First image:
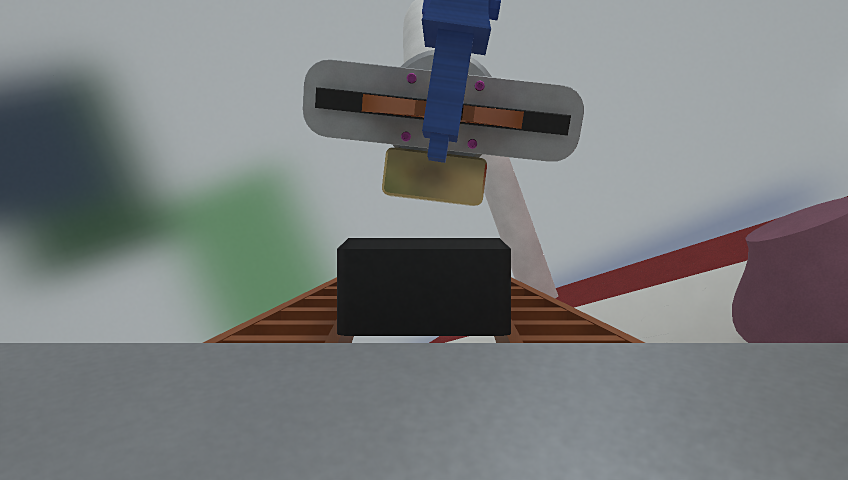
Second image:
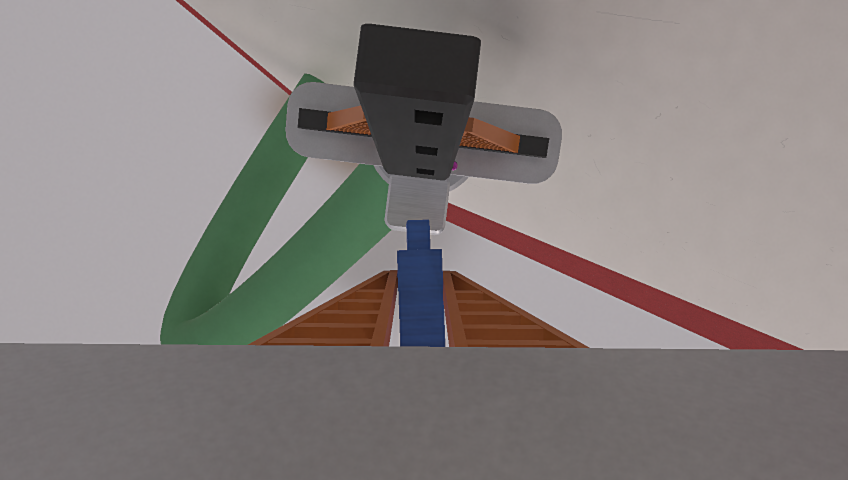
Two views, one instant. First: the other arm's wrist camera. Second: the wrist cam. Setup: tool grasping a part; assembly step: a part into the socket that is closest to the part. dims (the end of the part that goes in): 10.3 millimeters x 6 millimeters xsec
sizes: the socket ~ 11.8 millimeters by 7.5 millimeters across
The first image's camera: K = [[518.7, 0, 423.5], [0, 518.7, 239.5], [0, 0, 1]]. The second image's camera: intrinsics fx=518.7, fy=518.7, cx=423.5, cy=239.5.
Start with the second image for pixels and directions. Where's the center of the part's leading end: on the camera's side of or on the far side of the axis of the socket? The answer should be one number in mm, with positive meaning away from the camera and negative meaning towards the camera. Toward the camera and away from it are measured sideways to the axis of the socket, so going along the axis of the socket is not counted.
4.5
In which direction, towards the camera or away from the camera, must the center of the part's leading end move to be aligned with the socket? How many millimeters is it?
towards, 4.5 mm
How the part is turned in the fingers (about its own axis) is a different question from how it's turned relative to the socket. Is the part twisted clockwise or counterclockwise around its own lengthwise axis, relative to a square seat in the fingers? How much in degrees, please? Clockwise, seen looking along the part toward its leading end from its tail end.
clockwise, 2 deg
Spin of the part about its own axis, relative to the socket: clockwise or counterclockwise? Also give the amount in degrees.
clockwise, 2 deg
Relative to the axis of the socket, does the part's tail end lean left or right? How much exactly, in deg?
right, 9 deg
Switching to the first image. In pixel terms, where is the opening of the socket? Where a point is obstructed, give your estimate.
[435, 240]
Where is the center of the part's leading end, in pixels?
[436, 159]
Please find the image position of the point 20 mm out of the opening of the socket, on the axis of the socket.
[435, 182]
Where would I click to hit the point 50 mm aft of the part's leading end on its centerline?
[460, 11]
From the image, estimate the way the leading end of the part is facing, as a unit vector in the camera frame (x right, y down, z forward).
[-0.16, 0.99, 0.03]
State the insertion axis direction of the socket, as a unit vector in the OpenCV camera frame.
[0.00, 1.00, -0.01]
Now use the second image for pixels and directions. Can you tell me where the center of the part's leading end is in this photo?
[417, 220]
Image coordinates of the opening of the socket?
[428, 118]
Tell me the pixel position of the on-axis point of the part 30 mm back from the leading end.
[421, 331]
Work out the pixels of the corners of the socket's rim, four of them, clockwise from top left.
[414, 109], [443, 113], [441, 125], [414, 122]
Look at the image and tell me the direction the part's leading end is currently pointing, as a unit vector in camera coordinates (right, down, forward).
[-0.04, -1.00, 0.01]
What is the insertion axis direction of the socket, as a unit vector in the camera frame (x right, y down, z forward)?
[0.12, -0.99, 0.06]
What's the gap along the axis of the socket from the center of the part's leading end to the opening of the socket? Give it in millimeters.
27.2 mm
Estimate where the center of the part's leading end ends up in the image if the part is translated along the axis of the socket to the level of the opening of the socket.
[429, 122]
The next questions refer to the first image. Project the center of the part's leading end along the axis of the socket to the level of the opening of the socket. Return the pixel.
[436, 240]
